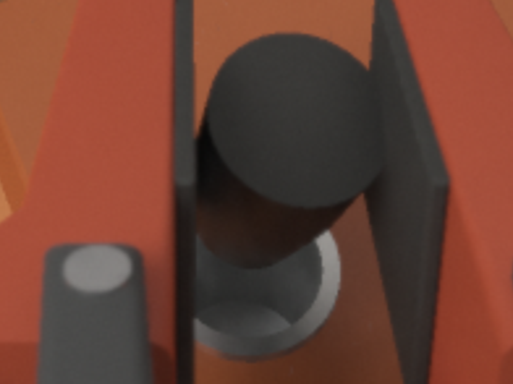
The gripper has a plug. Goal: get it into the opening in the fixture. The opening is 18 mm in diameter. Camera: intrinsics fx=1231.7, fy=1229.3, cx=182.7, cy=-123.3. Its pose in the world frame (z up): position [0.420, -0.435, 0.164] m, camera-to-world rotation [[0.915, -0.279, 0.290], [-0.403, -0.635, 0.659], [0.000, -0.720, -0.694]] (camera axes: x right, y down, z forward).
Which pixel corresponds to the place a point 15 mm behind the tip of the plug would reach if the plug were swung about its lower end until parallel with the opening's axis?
[253, 135]

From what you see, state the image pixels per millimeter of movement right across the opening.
8.5

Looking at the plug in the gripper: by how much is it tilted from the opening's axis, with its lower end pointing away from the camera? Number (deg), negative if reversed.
10.3

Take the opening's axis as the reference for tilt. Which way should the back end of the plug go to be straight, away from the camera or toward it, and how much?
Away from the camera, 10.3 degrees.

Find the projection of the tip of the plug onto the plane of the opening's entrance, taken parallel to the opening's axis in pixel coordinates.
[245, 253]

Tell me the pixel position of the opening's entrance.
[246, 264]

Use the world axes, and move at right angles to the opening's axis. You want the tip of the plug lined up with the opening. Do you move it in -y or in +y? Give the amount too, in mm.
1.3 mm -y

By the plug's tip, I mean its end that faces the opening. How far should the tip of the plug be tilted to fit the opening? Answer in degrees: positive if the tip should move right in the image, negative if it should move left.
+9.4°

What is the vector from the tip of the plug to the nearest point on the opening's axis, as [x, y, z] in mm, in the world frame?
[-0.5, -1.3, 0.0]

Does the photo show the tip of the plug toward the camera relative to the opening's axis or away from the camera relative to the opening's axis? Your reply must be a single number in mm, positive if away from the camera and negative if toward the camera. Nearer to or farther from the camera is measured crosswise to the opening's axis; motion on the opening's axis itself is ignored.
1.4

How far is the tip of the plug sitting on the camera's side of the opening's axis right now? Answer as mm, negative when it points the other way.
-1.4

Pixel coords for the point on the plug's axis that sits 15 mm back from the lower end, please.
[275, 161]

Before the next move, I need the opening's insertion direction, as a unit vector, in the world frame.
[0.00, 0.00, -1.00]

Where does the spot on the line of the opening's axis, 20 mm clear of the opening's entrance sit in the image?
[252, 170]

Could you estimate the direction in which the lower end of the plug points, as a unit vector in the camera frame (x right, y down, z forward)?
[-0.15, 0.57, 0.81]

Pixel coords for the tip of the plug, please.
[248, 211]

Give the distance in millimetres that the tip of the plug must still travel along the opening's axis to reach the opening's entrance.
9.4 mm
